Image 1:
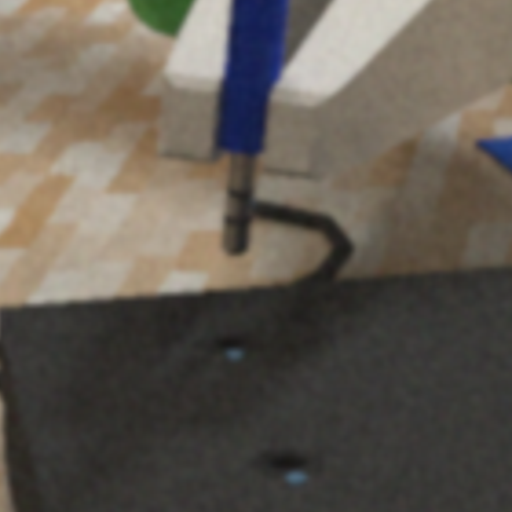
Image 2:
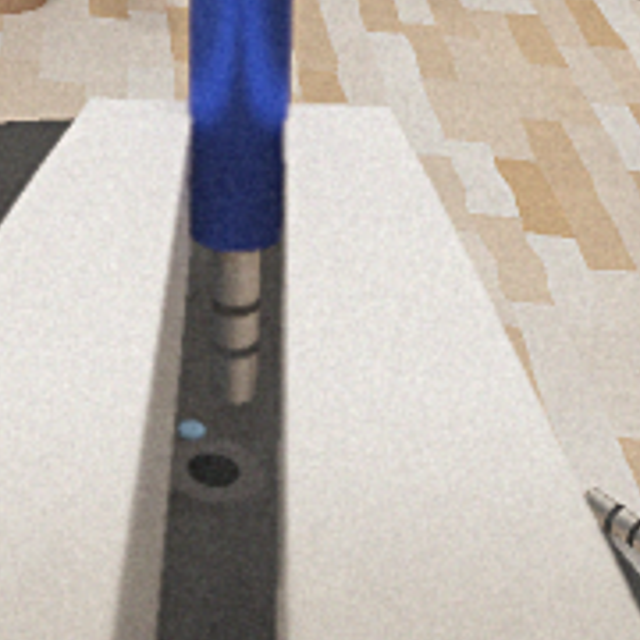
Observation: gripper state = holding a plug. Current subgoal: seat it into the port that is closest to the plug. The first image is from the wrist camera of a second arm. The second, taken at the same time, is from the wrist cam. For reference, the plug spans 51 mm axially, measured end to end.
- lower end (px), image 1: [234, 252]
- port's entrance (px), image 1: [228, 343]
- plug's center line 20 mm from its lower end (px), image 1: [249, 98]
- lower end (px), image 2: [232, 395]
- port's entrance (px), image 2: [213, 470]
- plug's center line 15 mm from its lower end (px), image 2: [236, 214]
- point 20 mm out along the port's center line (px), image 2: [249, 246]
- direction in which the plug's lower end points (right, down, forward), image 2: [-0.02, 0.94, 0.34]
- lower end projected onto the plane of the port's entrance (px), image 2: [214, 511]
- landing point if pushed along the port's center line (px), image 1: [236, 330]
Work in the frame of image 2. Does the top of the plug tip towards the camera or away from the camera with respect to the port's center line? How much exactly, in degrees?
0.8 deg towards
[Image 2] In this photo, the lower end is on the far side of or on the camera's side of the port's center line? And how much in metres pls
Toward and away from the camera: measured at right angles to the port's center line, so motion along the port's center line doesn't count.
0.0049 m to the camera's side
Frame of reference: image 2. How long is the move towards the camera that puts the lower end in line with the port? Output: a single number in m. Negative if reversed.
-0.0049
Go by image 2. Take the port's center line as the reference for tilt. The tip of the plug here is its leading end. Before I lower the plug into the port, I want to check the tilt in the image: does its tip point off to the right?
Yes
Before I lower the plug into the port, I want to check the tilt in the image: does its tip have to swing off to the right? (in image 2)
No
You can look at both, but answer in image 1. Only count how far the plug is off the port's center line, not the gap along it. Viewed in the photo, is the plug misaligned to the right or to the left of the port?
Right
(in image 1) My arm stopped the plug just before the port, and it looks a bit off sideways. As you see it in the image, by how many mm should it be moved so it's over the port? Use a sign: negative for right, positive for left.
+1.0 mm
